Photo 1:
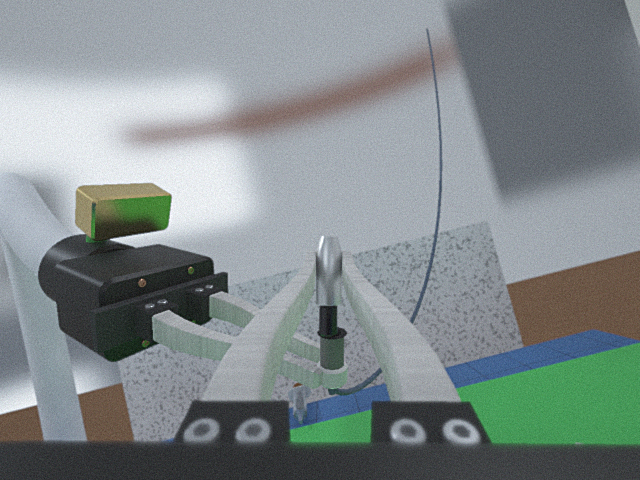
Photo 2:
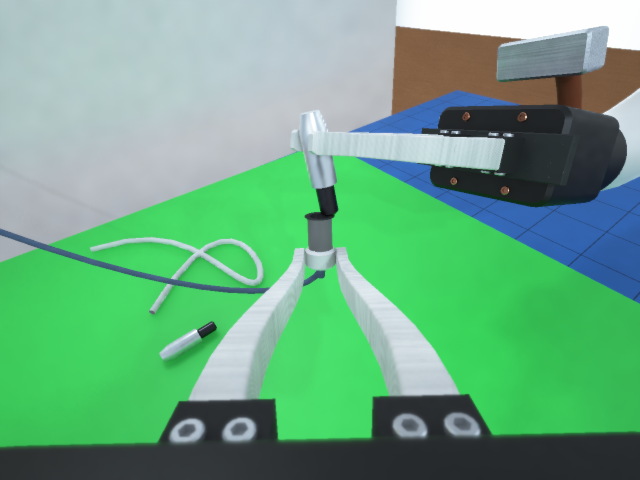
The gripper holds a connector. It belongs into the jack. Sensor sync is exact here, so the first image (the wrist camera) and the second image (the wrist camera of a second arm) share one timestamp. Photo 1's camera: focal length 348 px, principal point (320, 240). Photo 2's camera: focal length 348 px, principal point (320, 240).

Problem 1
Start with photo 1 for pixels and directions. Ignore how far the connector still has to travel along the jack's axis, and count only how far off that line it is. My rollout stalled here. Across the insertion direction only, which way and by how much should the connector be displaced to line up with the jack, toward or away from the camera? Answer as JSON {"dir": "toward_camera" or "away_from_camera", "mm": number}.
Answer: {"dir": "away_from_camera", "mm": 4.4}
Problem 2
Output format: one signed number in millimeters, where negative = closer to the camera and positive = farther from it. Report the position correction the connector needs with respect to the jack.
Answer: 4.4
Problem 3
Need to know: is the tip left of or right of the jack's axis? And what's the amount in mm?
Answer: 1.8 mm left
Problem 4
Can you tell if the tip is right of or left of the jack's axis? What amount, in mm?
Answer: 1.8 mm left
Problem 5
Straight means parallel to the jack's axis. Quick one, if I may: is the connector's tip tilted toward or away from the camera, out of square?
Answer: Toward
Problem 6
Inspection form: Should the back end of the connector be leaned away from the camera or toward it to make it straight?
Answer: The back end should be leaned 11.2° toward the camera.
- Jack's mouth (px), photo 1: (332, 332)
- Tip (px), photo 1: (328, 335)
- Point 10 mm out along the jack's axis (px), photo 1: (332, 311)
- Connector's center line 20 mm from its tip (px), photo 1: (328, 289)
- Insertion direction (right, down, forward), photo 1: [0.01, 0.99, 0.17]
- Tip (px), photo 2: (330, 213)
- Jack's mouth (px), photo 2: (319, 216)
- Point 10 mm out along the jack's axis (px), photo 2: (318, 193)
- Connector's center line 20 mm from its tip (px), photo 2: (321, 170)
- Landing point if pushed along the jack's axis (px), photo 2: (330, 215)
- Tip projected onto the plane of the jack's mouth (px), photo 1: (328, 337)
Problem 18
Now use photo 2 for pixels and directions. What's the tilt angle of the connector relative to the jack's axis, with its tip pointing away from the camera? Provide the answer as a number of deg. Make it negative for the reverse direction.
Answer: 5.4
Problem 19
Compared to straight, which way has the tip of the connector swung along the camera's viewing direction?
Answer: Away from the camera
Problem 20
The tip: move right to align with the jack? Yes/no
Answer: No
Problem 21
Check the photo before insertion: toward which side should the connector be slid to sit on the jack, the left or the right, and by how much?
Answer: The left, 4.7 mm
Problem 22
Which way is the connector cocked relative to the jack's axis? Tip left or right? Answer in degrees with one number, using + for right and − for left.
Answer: 9.9
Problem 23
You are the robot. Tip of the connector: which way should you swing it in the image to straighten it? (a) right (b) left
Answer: b
